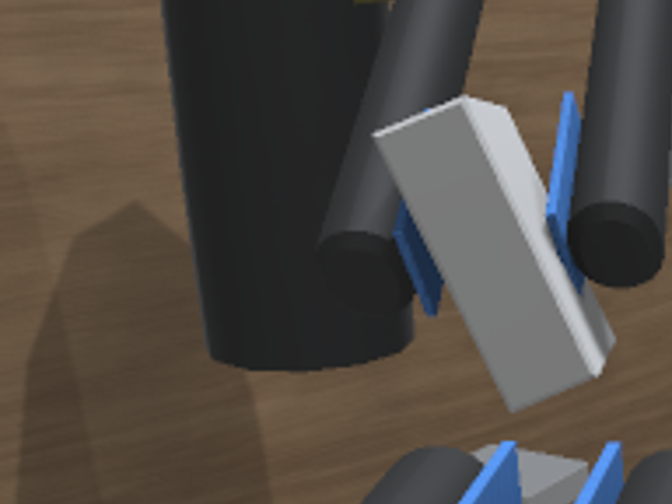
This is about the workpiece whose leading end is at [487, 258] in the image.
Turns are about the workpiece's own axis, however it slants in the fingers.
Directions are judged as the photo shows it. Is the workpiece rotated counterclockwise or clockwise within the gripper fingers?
counterclockwise

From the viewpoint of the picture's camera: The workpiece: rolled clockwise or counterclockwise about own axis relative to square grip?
counterclockwise
